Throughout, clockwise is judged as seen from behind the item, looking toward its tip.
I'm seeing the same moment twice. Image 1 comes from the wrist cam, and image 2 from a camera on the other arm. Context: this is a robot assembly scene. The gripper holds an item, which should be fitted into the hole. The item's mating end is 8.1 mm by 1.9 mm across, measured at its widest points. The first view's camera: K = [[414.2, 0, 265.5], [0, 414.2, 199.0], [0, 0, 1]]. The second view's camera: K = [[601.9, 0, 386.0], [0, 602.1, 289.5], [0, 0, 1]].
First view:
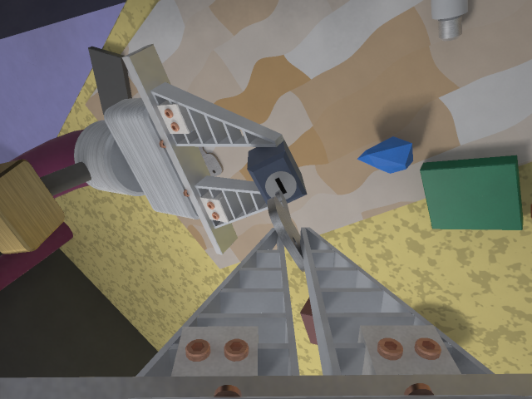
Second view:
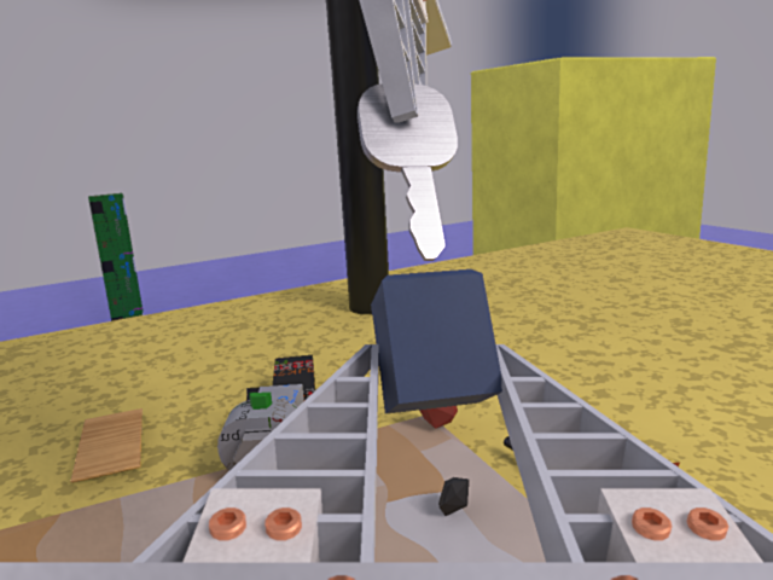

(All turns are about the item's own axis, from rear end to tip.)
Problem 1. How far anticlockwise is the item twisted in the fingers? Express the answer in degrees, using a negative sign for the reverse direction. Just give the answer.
30

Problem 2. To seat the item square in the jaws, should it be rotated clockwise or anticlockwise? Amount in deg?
clockwise, 30 degrees
